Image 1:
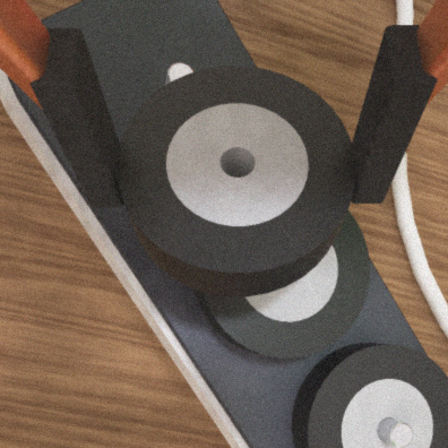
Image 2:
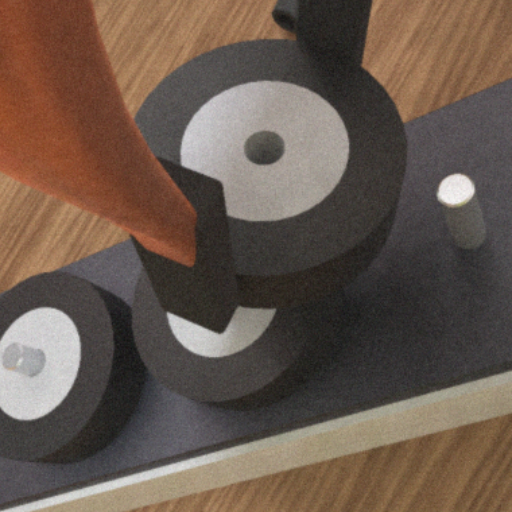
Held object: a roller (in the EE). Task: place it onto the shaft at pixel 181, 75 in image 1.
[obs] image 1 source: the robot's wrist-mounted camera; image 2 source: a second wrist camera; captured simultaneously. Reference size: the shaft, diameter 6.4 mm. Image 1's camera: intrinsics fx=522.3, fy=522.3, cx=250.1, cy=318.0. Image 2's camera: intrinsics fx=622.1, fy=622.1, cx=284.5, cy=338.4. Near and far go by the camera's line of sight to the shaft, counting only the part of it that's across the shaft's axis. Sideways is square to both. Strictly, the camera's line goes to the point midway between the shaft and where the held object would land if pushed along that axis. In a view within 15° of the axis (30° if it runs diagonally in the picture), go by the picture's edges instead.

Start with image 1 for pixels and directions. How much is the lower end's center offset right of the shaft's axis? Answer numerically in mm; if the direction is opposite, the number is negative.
22.4

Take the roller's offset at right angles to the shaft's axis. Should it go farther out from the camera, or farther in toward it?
Farther out from the camera, 21.6 mm.

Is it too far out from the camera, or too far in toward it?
Too far in toward the camera, 21.6 mm.

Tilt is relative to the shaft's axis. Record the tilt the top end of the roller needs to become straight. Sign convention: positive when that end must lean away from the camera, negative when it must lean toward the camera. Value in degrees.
-10°

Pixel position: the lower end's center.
(236, 198)

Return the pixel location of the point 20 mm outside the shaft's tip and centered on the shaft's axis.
(194, 27)

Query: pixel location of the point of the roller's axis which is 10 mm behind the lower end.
(237, 172)

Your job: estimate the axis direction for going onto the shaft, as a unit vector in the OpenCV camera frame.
[-0.25, 0.01, 0.97]

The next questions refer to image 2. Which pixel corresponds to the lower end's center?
(269, 194)

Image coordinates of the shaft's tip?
(455, 189)

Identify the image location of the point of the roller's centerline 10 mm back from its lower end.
(265, 160)

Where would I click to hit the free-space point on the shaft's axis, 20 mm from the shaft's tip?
(434, 125)

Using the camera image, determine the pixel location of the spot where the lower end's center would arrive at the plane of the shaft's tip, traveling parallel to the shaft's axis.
(289, 216)

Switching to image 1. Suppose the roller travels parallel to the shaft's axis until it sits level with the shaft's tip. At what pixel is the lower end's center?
(227, 207)
